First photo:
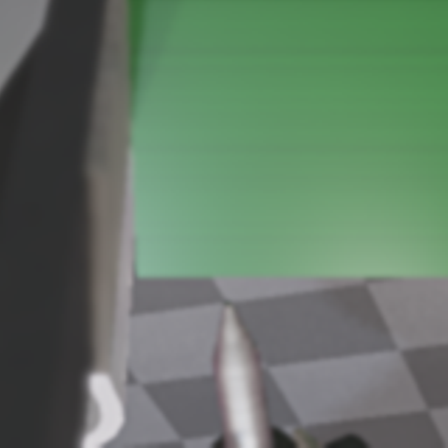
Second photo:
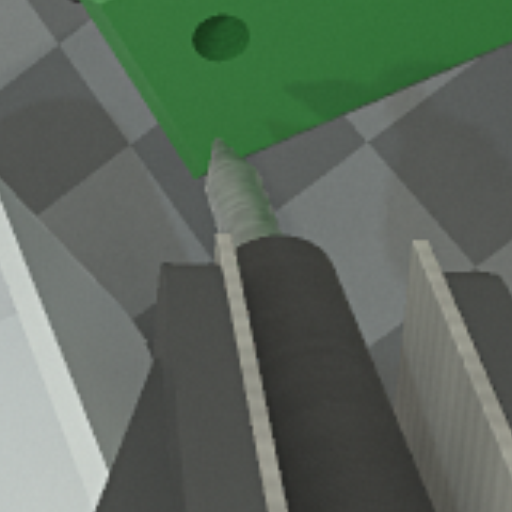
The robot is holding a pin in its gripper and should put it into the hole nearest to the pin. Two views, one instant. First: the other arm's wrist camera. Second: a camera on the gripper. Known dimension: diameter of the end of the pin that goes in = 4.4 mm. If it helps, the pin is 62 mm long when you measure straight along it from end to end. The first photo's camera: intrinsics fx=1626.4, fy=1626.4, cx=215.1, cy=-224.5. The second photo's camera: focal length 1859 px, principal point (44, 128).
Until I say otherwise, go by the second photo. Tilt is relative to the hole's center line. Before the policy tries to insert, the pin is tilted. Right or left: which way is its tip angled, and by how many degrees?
Left, 5 degrees

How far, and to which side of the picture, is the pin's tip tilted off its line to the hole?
5° to the left

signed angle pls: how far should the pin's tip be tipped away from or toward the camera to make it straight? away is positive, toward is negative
-6°

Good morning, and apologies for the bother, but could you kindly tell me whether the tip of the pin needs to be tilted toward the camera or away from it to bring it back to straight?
Toward

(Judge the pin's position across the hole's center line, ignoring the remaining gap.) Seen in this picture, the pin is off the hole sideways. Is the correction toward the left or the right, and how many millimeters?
Toward the right, 1.8 mm
